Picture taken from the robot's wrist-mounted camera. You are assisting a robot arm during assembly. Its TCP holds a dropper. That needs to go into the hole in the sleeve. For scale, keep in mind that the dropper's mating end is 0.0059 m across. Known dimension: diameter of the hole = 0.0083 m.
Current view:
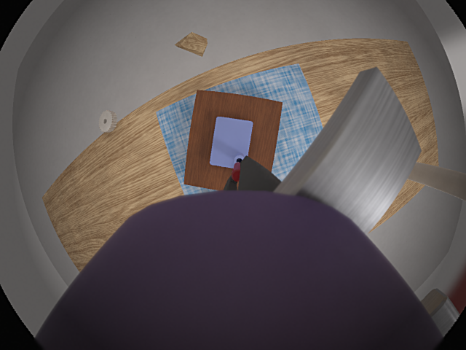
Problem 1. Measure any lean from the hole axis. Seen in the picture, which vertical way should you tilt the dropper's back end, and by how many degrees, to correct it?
Down, 3°
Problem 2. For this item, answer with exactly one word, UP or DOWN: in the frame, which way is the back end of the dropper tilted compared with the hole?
UP
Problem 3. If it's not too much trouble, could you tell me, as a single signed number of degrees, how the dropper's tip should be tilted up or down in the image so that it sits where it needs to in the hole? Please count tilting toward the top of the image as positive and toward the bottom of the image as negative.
+3°
